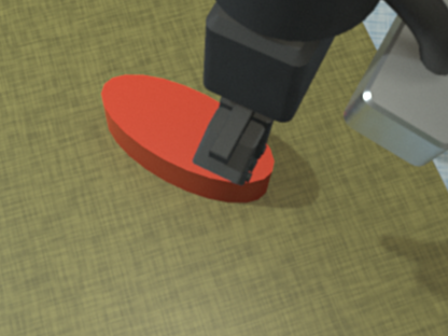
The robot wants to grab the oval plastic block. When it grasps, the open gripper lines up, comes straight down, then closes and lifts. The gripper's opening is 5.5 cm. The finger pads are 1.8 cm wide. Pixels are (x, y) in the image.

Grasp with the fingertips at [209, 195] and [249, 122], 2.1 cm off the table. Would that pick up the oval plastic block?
Yes
